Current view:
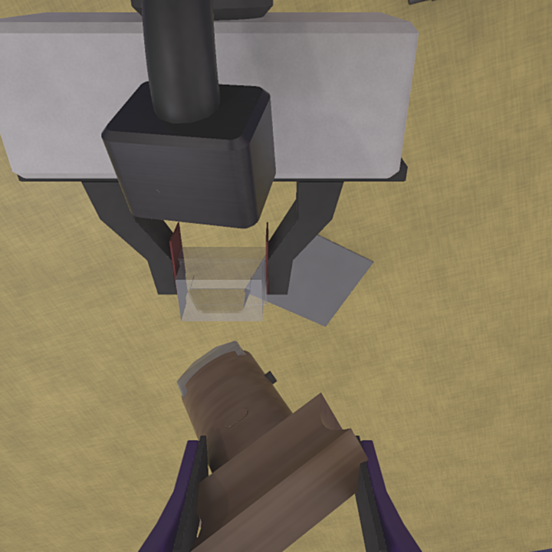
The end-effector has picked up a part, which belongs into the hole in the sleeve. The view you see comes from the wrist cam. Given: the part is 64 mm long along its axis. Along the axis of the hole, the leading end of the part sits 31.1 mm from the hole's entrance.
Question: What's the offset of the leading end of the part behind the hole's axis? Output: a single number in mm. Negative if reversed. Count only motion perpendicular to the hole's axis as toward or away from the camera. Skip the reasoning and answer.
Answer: 2
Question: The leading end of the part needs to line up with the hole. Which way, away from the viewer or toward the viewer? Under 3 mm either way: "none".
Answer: none
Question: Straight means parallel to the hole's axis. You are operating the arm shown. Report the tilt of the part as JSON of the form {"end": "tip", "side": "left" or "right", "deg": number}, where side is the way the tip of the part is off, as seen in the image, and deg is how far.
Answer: {"end": "tip", "side": "left", "deg": 23}
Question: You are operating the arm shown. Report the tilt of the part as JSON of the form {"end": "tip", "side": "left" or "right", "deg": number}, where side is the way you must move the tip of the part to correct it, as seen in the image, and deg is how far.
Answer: {"end": "tip", "side": "right", "deg": 23}
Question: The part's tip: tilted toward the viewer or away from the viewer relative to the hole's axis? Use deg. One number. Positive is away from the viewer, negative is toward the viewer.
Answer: 13
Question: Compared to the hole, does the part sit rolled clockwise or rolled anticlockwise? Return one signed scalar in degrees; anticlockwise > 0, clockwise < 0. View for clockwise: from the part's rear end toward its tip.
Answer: 24
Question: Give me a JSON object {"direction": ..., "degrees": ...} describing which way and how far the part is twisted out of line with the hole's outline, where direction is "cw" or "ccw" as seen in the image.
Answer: {"direction": "ccw", "degrees": 24}
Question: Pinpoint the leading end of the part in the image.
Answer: [207, 358]
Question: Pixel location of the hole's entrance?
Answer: [220, 300]
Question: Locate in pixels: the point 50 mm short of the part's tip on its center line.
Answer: [265, 465]
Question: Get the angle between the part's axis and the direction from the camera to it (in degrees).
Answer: 37 deg
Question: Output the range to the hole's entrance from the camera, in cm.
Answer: 18.4 cm
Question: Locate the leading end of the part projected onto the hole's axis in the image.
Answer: [210, 354]
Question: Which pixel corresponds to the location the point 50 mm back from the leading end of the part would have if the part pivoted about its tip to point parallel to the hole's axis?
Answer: [180, 498]
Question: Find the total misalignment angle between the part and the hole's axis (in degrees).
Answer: 26 deg
